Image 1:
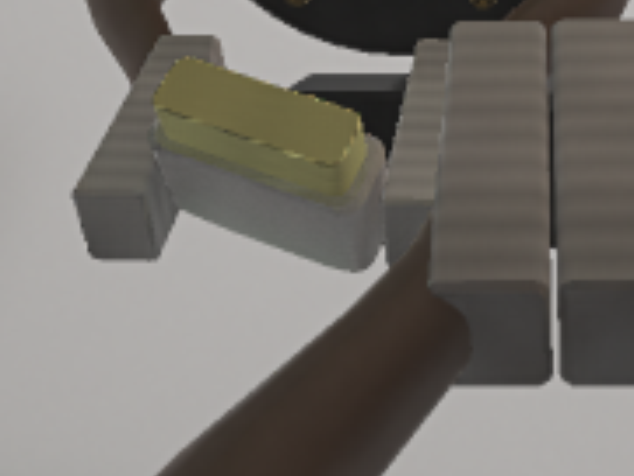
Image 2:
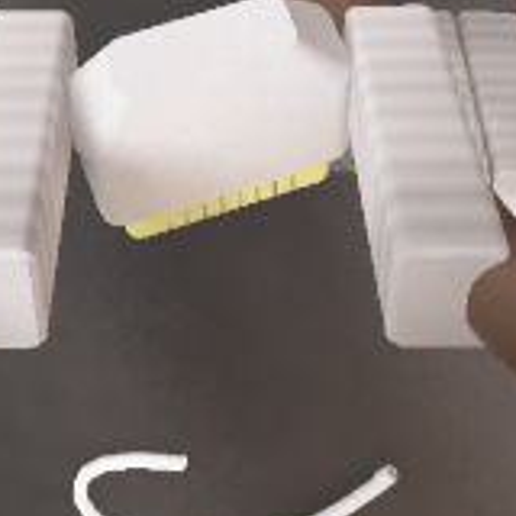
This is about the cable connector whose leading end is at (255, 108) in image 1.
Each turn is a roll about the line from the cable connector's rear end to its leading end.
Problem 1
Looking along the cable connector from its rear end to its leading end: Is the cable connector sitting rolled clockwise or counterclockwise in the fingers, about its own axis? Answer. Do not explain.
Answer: Counterclockwise

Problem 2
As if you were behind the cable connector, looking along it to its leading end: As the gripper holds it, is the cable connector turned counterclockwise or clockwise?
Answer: Counterclockwise

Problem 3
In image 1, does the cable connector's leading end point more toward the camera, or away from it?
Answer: Toward
